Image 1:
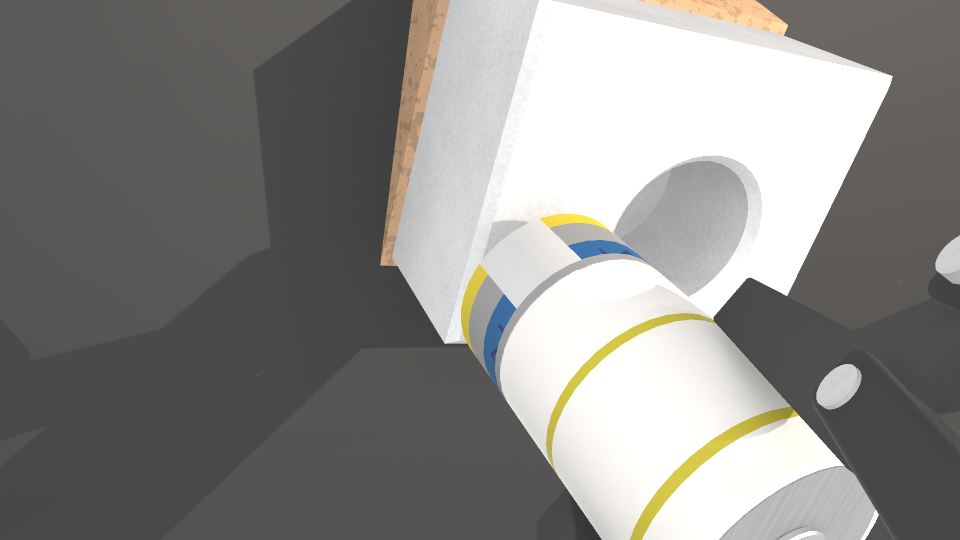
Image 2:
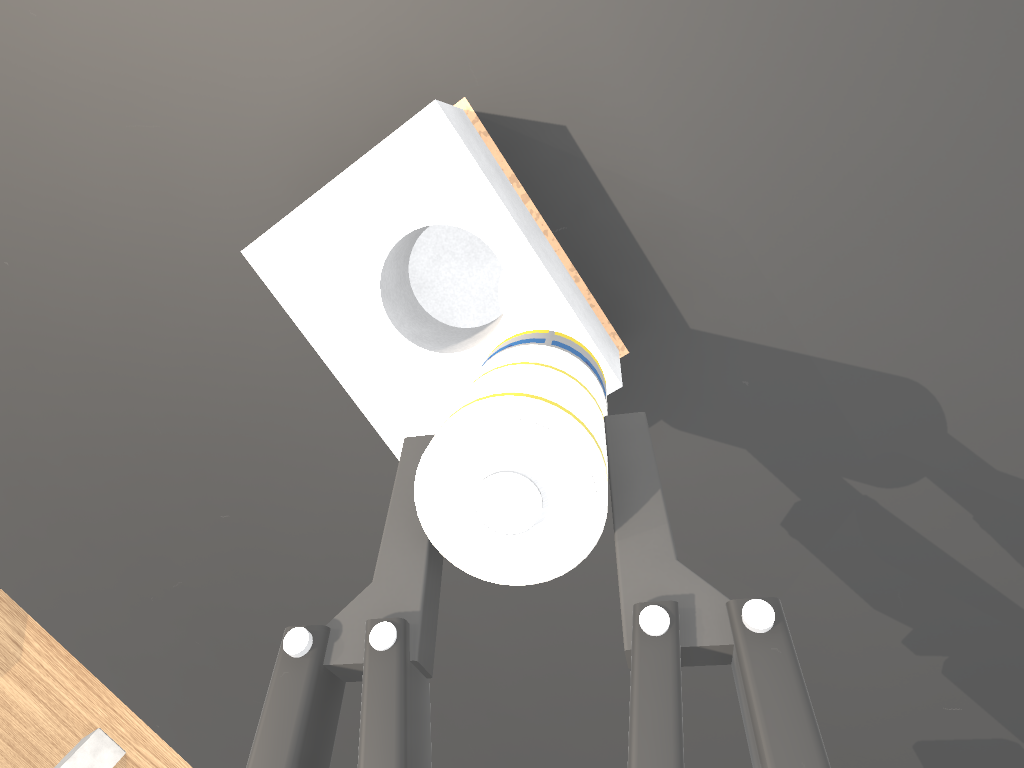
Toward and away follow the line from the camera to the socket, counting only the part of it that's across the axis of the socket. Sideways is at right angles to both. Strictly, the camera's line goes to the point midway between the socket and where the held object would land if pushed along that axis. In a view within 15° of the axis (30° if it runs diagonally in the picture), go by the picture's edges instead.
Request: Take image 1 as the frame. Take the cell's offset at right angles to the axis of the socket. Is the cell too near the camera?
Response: Yes

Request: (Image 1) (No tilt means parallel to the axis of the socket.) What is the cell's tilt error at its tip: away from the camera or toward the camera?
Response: The tip is off by 2° toward the camera.

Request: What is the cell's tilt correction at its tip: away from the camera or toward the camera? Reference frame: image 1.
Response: The tip needs 2° away from the camera.

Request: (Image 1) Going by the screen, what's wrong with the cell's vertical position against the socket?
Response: It's low

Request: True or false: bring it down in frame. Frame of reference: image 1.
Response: False

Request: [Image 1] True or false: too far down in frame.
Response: True
